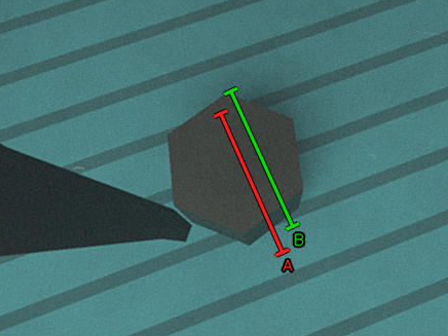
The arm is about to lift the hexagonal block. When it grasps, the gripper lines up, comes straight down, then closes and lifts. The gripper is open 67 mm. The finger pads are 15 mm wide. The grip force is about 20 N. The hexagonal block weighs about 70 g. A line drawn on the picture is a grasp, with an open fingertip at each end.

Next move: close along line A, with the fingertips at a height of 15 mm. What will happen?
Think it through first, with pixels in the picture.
Open fingertips: [220, 113] and [282, 252]
Way in: clear.
The fingers overlap it by 23 mm from their tips.
Width at the pads: 52 mm
Once gripped, the pads press on it about 5° from head-on.
Weight: about 70 g
Center of mass: [238, 174], 4 mm horizontally from the middle of where it's gripped
The pads can hold that.
Answer: It's held firmly, and lifts cleanly.
